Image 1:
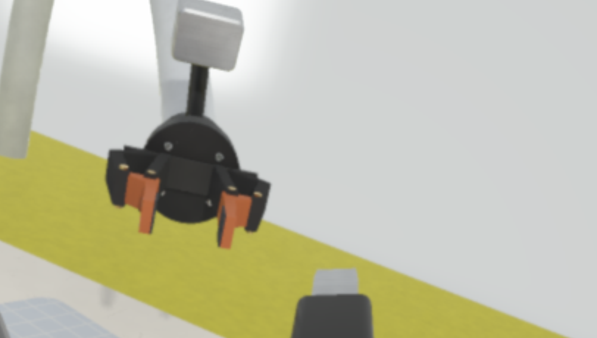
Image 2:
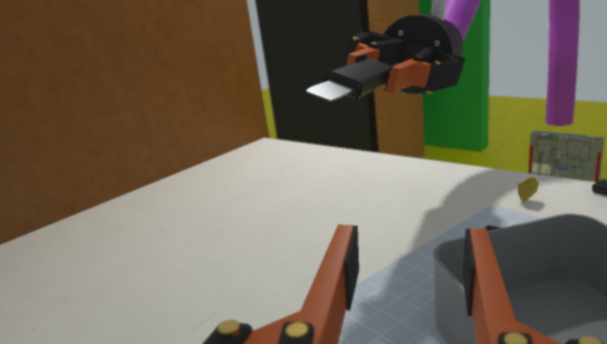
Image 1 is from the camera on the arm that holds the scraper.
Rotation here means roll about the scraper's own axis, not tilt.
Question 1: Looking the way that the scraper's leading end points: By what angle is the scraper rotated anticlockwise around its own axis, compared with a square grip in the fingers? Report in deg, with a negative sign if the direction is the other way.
+3
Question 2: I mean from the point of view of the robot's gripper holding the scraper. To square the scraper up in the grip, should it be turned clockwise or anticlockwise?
clockwise
